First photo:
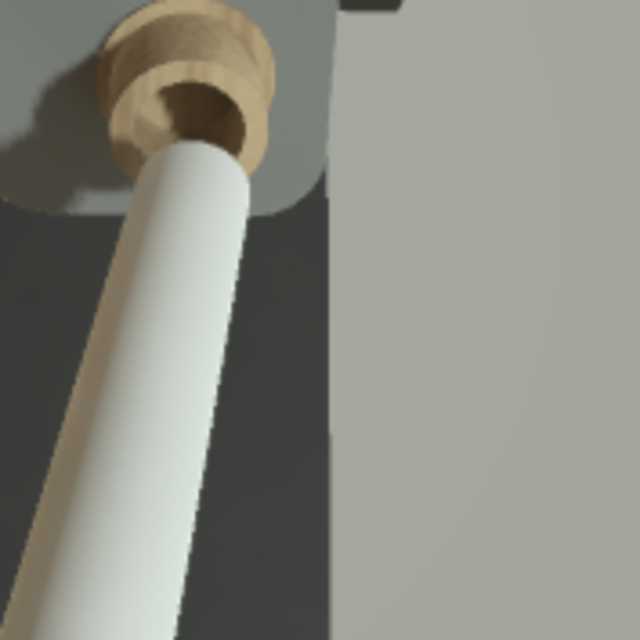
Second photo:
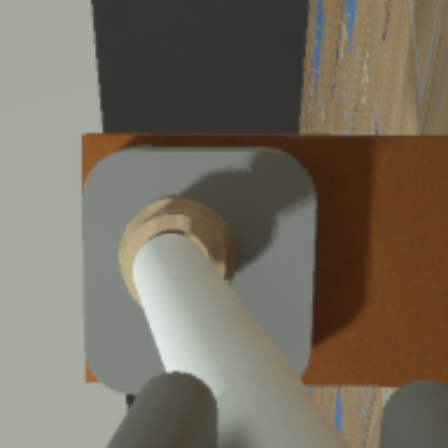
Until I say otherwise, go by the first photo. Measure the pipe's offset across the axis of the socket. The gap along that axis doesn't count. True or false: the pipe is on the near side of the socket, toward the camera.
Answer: False

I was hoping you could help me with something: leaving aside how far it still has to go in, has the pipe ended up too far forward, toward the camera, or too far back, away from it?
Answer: back

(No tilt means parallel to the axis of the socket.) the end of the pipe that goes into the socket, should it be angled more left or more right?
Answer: left

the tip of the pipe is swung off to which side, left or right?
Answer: right

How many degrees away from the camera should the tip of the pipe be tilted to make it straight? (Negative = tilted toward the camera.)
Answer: -3°
